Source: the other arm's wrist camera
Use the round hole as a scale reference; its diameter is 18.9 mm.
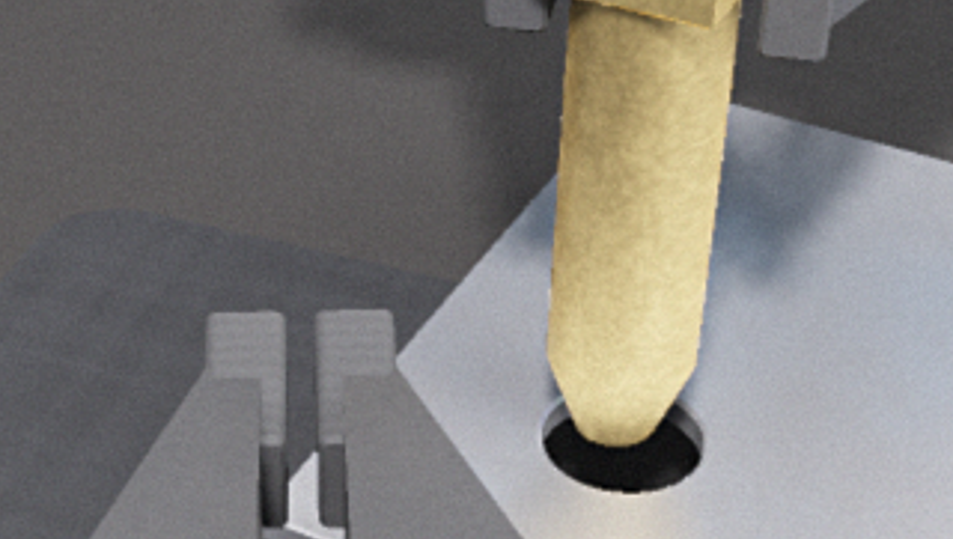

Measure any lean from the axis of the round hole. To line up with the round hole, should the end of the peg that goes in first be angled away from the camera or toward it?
away
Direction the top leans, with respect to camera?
Away from the camera.
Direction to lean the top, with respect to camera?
Toward the camera.
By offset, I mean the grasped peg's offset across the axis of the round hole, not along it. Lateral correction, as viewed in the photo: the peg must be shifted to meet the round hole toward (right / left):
Right
